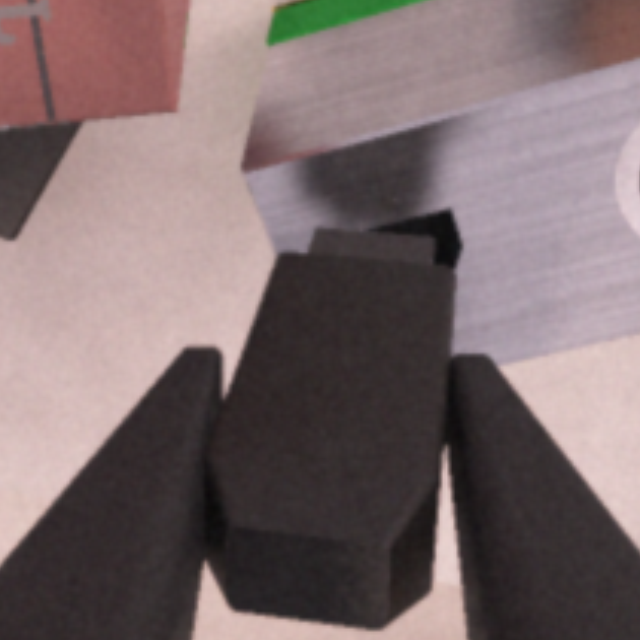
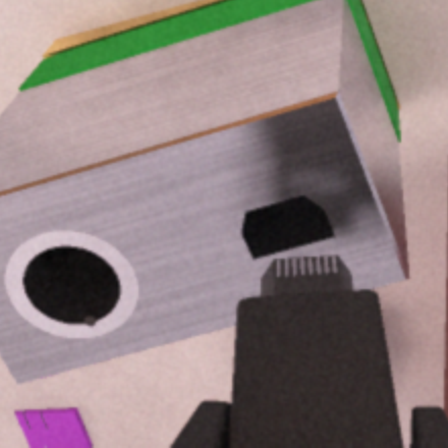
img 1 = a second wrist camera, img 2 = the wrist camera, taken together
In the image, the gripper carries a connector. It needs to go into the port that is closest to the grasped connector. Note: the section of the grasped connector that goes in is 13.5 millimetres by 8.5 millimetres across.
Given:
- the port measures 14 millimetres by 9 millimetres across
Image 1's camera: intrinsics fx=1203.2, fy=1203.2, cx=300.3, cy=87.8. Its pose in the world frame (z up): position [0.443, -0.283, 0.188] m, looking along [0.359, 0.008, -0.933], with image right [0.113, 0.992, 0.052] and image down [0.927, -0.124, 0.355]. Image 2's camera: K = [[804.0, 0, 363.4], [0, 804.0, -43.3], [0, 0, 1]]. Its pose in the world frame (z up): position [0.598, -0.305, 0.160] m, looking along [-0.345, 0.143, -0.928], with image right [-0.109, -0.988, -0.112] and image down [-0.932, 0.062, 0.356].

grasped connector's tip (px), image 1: (373, 263)
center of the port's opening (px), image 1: (405, 253)
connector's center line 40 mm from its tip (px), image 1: (322, 502)
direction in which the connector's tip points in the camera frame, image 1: [0.16, -0.37, 0.91]
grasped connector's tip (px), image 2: (306, 278)
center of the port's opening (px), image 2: (284, 226)
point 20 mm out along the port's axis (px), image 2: (270, 321)
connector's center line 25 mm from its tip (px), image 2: (313, 426)
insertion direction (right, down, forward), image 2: [0.00, -0.32, 0.95]
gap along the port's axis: 0.80 cm
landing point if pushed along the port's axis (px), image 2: (309, 243)
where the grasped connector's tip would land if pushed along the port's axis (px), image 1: (374, 228)
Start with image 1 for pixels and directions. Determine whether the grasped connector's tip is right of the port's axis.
no
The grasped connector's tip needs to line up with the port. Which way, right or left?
right
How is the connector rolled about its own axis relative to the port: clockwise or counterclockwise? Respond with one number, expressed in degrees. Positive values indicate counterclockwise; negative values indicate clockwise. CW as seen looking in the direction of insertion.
-19
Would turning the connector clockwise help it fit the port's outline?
No.
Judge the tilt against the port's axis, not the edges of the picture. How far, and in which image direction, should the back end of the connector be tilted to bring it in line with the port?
6° to the right
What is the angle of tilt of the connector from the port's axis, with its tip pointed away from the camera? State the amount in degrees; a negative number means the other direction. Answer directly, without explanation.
1
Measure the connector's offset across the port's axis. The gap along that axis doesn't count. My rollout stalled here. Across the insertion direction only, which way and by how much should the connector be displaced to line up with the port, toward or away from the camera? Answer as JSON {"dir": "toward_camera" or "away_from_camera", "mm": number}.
{"dir": "away_from_camera", "mm": 3.4}
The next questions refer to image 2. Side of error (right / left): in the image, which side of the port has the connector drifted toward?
Right
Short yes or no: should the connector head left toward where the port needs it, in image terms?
Yes
